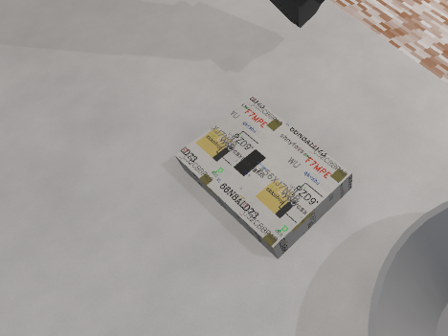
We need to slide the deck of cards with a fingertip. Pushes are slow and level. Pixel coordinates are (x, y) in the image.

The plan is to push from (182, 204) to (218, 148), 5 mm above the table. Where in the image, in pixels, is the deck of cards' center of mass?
(264, 171)

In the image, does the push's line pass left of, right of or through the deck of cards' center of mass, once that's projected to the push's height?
Left of it

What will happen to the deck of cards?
It slides, and turns clockwise by about 30° (seen from above).
